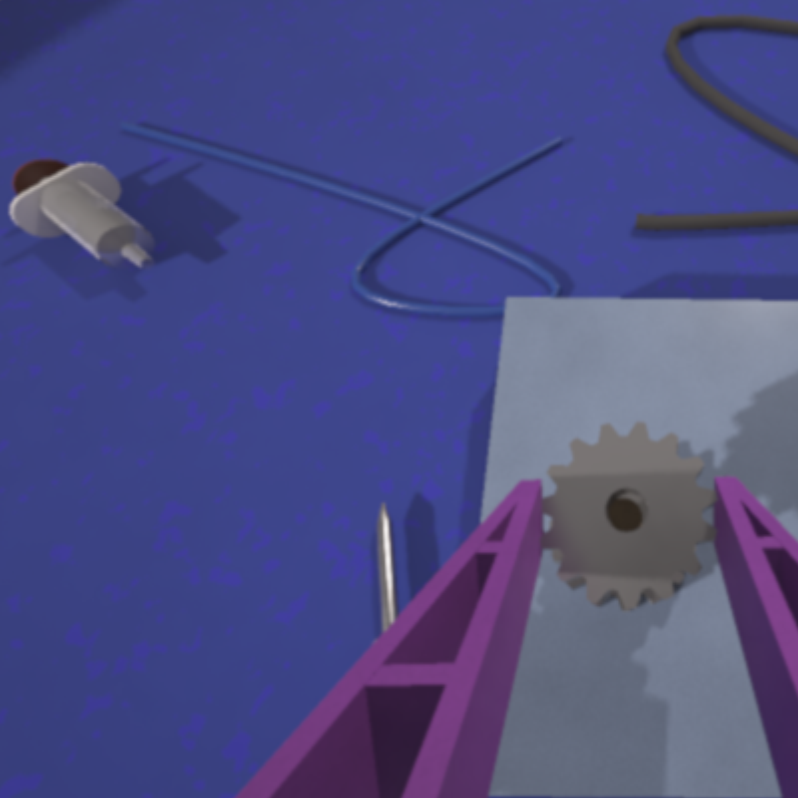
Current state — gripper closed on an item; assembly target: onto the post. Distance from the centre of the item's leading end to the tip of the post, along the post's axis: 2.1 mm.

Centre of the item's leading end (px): (629, 514)
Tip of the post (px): (623, 517)
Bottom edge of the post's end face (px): (622, 537)
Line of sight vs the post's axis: 9°
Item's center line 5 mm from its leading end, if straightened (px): (629, 510)
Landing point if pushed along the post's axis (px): (629, 515)
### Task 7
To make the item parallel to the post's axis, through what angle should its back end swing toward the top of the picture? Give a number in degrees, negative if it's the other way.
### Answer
4
